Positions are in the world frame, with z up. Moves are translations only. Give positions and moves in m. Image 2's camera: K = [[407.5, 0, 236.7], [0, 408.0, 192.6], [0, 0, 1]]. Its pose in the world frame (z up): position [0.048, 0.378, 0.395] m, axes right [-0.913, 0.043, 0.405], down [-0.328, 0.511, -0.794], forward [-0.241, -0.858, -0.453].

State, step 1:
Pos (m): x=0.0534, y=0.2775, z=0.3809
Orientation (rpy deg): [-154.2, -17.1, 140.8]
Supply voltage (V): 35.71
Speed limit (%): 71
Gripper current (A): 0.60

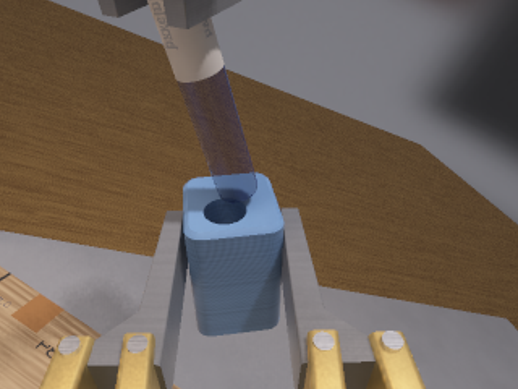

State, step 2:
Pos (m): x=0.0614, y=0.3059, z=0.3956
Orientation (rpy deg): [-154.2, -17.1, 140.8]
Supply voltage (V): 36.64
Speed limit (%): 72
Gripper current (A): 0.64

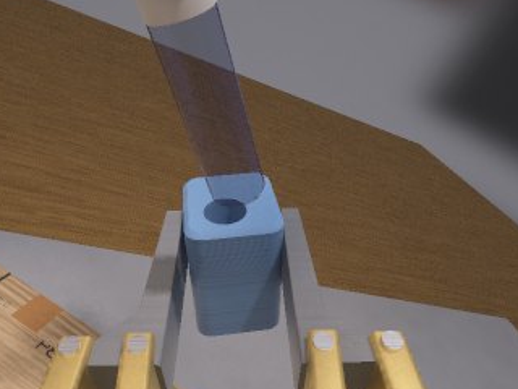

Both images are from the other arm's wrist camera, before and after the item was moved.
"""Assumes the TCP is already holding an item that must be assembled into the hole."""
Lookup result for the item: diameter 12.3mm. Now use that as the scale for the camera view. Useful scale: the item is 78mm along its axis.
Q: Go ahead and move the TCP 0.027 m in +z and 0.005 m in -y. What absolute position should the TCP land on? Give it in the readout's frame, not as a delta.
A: x=0.0614, y=0.3009, z=0.4226
